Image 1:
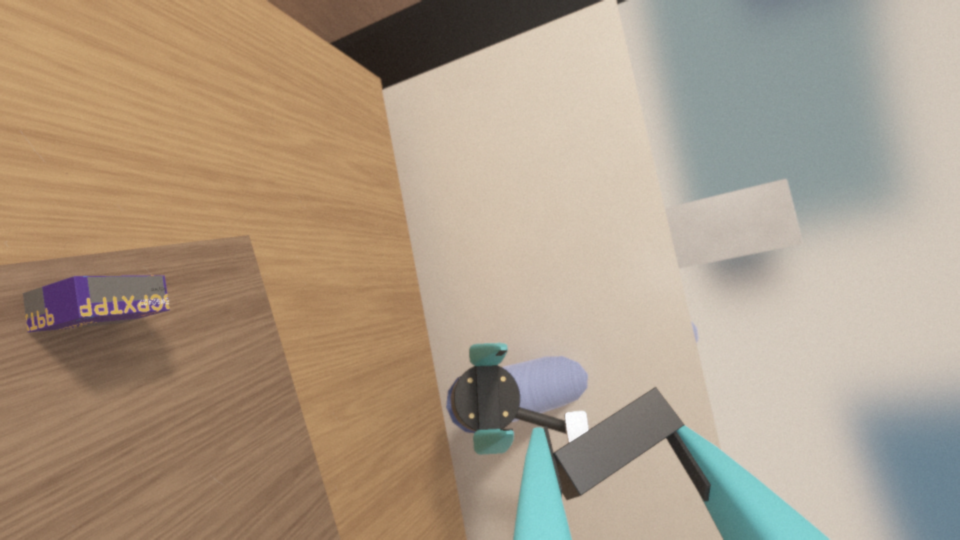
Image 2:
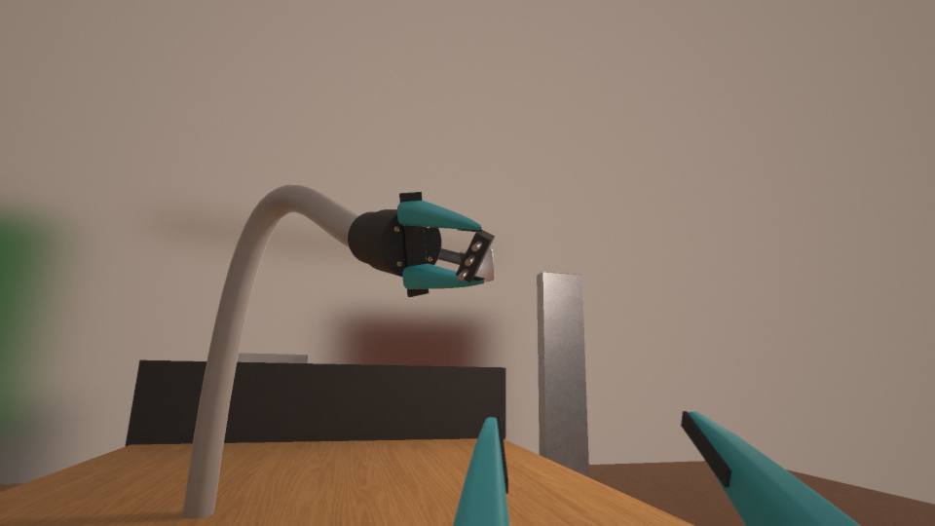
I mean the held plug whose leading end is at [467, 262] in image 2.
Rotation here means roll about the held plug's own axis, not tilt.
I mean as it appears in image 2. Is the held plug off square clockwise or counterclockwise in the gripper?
Clockwise

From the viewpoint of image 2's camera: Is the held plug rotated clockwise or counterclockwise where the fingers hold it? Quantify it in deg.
Clockwise, 29°

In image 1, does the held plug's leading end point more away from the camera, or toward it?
Away

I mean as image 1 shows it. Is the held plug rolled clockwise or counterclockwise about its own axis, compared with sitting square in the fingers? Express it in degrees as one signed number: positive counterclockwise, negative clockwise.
+29

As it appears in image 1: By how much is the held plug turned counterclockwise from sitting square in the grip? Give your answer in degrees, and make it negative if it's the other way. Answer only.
+29
